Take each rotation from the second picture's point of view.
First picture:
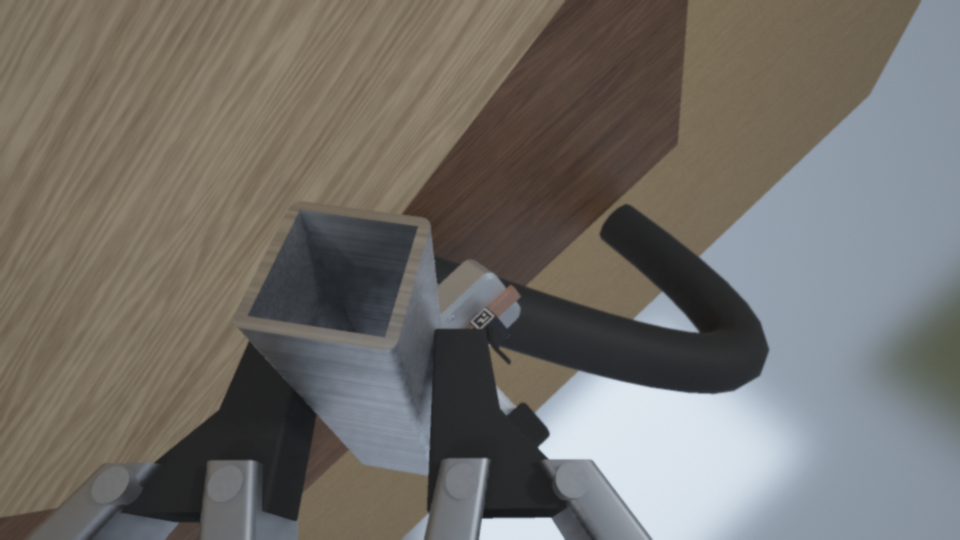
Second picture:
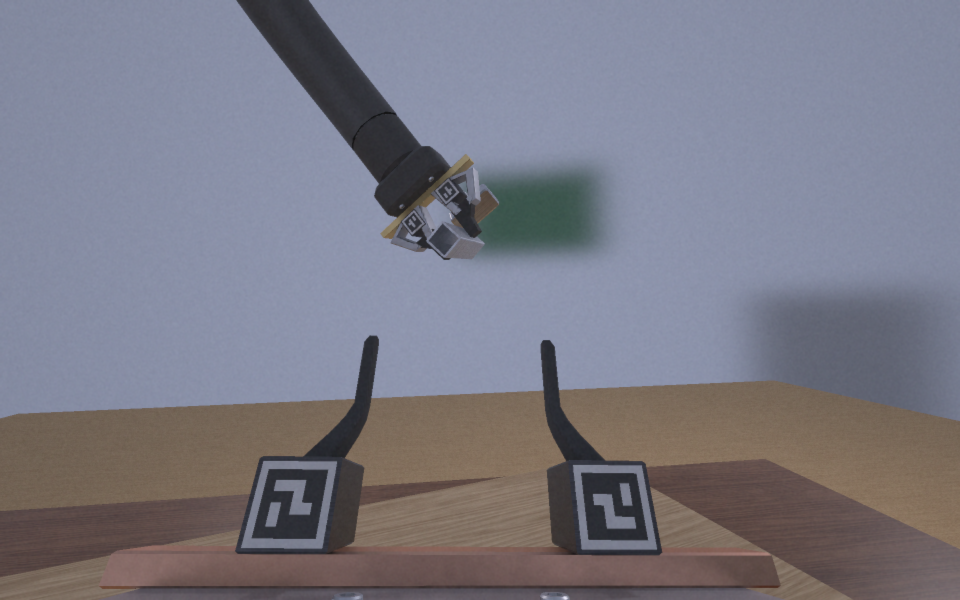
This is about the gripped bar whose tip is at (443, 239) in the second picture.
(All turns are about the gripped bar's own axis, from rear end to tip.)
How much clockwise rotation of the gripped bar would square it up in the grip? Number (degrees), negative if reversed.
9.8
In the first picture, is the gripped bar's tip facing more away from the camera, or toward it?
away
